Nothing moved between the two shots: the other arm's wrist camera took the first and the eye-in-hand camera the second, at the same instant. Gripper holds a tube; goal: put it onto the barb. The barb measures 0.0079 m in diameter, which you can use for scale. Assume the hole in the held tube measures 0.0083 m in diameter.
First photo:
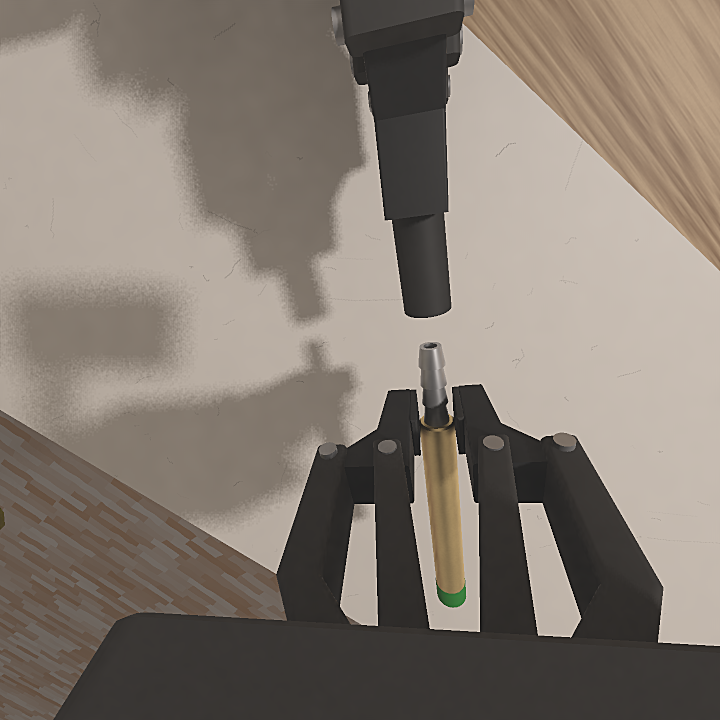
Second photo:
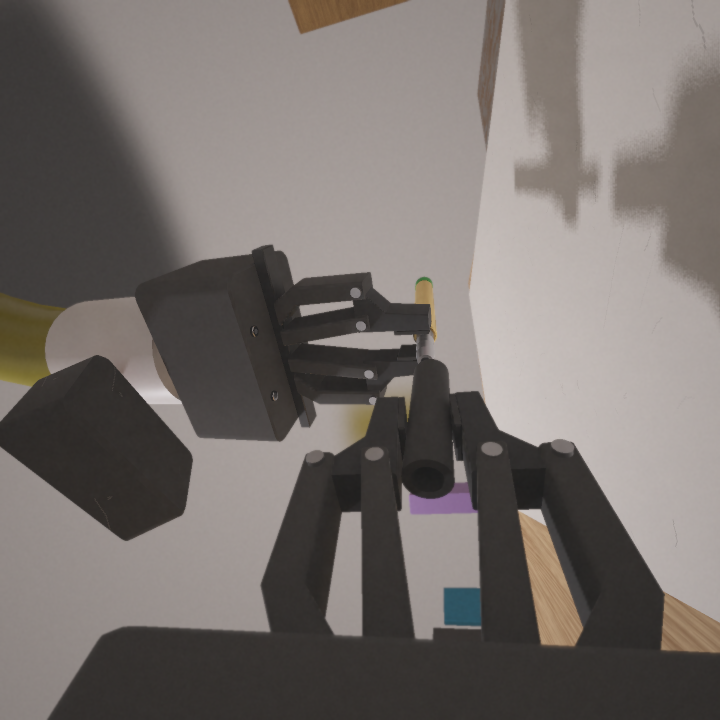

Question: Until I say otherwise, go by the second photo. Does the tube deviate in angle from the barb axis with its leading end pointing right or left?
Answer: Right
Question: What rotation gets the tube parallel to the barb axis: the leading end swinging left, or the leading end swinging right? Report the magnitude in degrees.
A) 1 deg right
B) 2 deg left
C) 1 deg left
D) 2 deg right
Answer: B
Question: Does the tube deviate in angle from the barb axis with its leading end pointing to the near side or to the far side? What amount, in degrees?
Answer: Far side, 1 deg
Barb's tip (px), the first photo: (430, 345)
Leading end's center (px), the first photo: (427, 310)
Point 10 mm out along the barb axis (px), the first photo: (427, 312)
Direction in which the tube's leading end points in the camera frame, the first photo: [0.18, 0.89, 0.42]
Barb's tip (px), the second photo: (425, 361)
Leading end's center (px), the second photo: (431, 374)
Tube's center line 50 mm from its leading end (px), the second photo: (428, 467)
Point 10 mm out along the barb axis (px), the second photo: (425, 373)
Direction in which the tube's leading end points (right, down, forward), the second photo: [0.19, -0.45, 0.87]
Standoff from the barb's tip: 10.0 mm
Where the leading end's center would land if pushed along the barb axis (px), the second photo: (430, 361)
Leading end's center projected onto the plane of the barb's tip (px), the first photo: (430, 343)
